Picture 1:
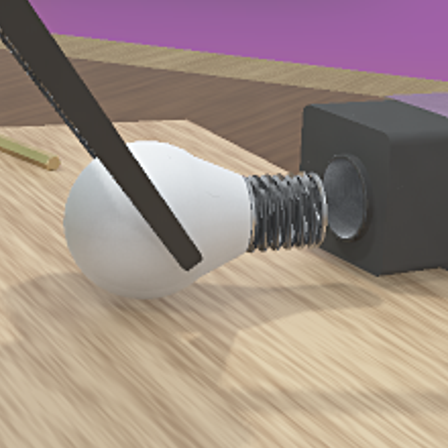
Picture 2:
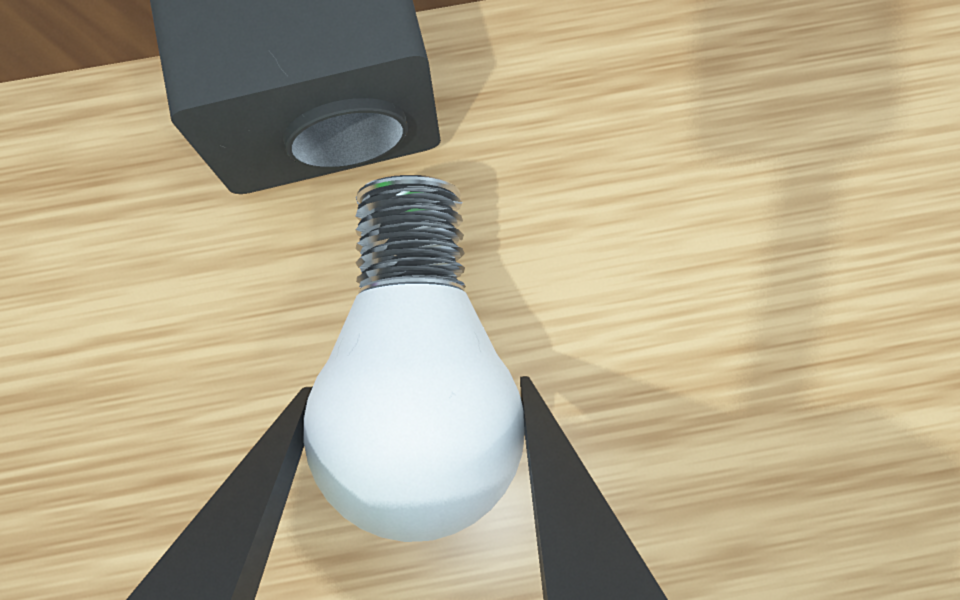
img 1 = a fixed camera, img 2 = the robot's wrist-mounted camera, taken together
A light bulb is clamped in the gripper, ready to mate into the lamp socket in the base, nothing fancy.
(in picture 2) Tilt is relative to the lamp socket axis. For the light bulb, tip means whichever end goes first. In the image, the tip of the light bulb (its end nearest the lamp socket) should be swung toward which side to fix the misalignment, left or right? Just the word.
left

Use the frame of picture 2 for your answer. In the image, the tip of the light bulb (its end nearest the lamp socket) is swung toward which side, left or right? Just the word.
right

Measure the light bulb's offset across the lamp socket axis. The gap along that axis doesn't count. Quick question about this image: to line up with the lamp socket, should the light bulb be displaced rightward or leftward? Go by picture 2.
It should be displaced leftward.

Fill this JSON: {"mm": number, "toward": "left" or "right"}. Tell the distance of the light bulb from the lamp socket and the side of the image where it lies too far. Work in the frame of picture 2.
{"mm": 11.4, "toward": "right"}

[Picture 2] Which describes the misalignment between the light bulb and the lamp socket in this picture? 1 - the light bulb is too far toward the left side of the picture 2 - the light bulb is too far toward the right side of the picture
2
